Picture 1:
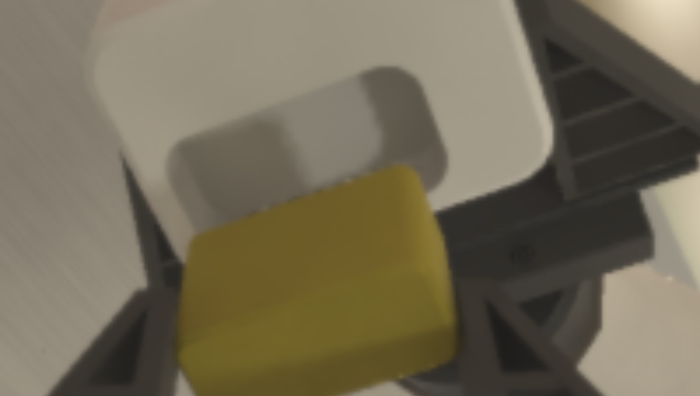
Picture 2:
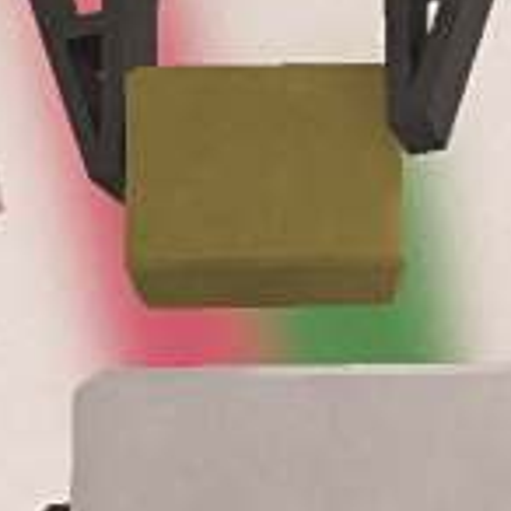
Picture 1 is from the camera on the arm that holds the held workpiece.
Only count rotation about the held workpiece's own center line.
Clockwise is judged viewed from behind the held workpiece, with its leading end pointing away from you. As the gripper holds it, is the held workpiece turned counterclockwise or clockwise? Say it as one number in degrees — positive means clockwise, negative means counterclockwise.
-20
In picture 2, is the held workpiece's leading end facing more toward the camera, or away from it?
toward
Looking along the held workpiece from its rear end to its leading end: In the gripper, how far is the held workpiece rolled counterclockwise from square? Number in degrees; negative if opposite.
20
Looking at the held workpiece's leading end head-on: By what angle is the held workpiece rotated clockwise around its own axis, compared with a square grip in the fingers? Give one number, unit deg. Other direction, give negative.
20
